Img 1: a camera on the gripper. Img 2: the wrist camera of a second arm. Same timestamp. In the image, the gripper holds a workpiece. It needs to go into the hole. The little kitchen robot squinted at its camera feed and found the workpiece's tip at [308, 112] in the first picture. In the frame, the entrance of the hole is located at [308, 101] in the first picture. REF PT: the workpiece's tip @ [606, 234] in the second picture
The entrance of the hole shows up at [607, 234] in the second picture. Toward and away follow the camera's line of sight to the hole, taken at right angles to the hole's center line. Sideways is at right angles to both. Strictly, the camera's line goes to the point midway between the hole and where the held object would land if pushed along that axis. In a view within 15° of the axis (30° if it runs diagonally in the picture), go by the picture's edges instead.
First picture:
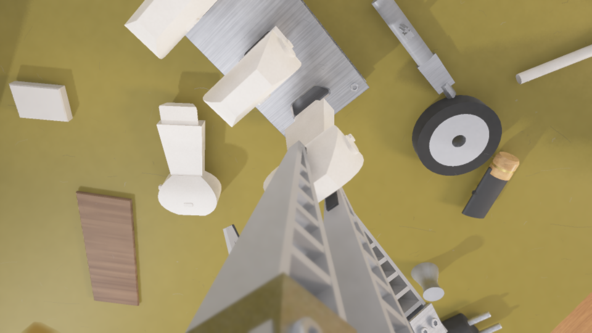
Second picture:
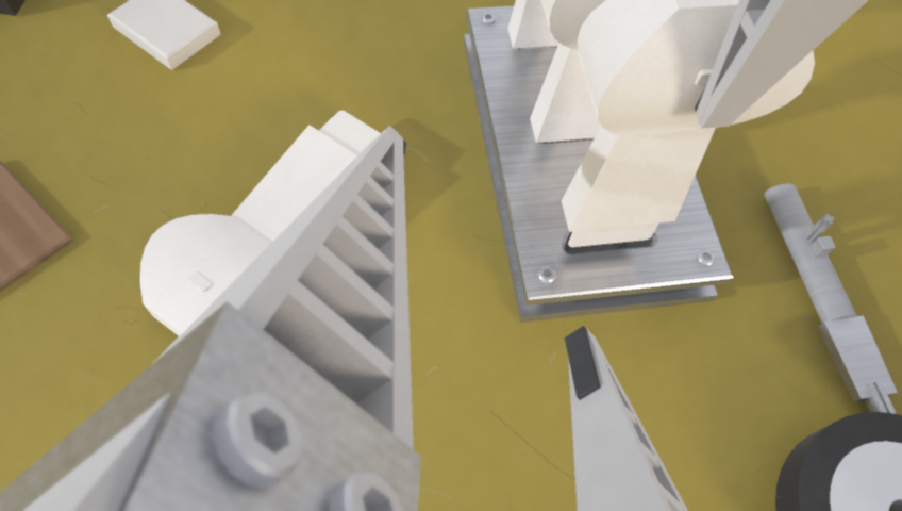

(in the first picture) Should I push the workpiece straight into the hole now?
No. Move the workpiece 4 mm to the near side. Then guide it straight in.
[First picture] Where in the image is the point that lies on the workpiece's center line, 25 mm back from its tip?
[309, 133]
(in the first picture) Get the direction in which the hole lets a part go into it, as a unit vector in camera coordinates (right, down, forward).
[0.01, -0.52, 0.86]
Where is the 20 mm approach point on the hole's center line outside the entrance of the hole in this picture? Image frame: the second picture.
[629, 188]
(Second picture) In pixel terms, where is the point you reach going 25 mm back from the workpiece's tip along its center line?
[636, 172]
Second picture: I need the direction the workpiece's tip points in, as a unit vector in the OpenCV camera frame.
[-0.05, 0.48, 0.88]
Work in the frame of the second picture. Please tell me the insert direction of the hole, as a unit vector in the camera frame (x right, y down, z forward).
[-0.05, 0.48, 0.88]
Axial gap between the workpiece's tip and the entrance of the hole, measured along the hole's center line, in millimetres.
6 mm
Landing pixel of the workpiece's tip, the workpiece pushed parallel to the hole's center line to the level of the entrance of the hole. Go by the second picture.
[601, 245]
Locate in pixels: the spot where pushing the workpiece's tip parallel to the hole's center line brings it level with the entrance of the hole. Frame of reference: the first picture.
[308, 107]
